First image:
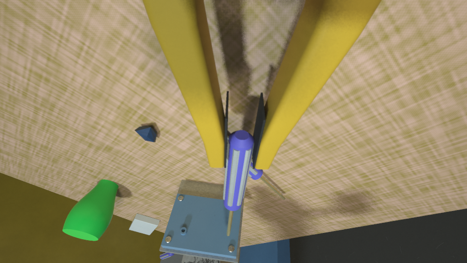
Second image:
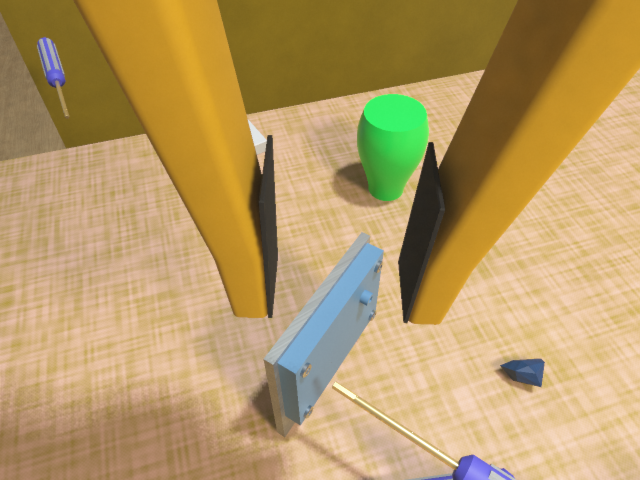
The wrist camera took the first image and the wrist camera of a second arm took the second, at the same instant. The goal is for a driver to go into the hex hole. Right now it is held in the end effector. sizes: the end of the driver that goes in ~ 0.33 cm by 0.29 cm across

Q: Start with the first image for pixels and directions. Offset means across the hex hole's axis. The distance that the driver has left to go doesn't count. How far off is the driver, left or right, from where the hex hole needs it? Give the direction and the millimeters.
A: 40.6 mm right
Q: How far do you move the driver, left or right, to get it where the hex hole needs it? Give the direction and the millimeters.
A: 40.6 mm left
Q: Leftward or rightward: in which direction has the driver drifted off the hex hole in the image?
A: Rightward
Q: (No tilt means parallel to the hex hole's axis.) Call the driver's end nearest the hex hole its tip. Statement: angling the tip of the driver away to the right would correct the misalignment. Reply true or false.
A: true
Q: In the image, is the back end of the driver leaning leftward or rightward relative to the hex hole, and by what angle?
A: Rightward, 3°
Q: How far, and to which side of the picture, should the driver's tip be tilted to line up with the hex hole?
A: 3° to the right
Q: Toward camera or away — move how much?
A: 15.2 mm away from the camera.
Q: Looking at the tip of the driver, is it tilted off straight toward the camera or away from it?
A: Toward
